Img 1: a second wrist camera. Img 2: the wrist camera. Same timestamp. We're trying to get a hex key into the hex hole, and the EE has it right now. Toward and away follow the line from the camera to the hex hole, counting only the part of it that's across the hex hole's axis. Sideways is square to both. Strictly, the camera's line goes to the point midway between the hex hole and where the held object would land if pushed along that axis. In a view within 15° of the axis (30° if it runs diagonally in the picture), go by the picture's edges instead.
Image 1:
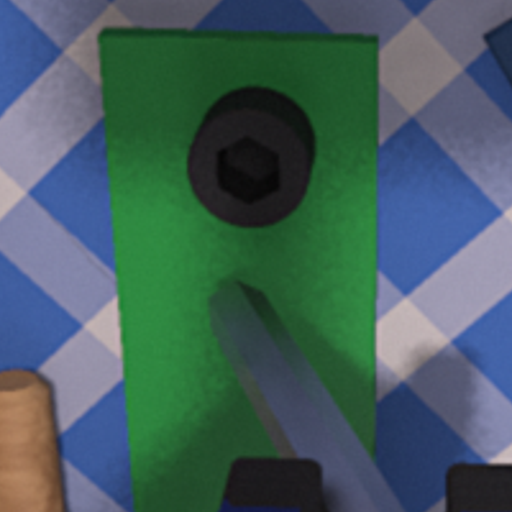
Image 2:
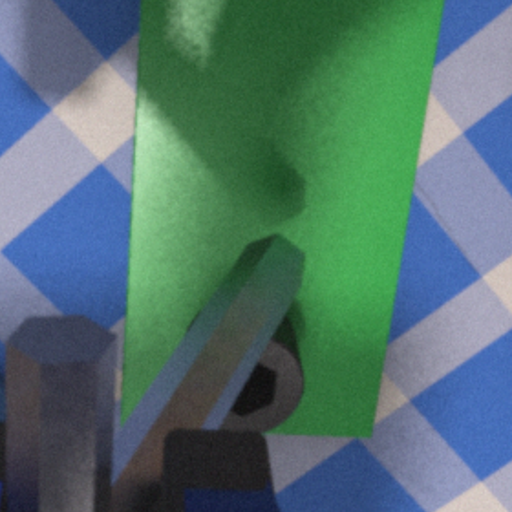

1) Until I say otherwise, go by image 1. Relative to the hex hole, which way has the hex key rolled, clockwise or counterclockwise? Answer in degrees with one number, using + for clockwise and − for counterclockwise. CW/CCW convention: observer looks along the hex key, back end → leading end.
0
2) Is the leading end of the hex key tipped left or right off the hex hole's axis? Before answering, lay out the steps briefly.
Leading end at [235, 307]
50 mm back along its center line: [337, 480]
If it were straight, that would be at [178, 495]
The difference has a component of 146.1 px right
At about 9.46 px/mm, that's 146.1 / 9.46 = 15.4 mm
Its back end leans asin(15.4 / 50) = 18° that way, so its leading end points left
So: Left
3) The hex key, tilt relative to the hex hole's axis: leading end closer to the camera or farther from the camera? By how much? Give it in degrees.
Farther, 7°
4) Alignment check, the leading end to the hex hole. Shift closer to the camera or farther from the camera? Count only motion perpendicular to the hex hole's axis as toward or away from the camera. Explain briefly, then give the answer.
Image 1: leading end at [235, 307], hex hole at [248, 170]
Image 2: leading end at [276, 262], hex hole at [245, 387]
Let g be the gap along the axis, d the offset away from image 1's camera, and s the offset to the right in image 1
s ≈ 3.9 mm
In image 1 it looks 17.5 mm out along the axis: 0.34 g + 0.94 d - 0.03 s = 17.5
In image 2 it looks -14.8 mm out along the axis: 0.49 g - 0.75 d - 0.44 s = -14.8
Solving: g = 1.3 mm, d = 18.3 mm
So: Closer
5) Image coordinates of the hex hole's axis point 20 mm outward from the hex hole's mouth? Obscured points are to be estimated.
[228, 225]
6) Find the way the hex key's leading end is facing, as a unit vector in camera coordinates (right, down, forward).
[-0.33, -0.45, 0.83]
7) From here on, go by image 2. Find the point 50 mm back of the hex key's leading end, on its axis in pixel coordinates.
[147, 466]
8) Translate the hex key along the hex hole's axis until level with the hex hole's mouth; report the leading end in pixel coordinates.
[275, 258]
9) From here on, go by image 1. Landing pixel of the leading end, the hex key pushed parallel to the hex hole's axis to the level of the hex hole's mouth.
[236, 304]
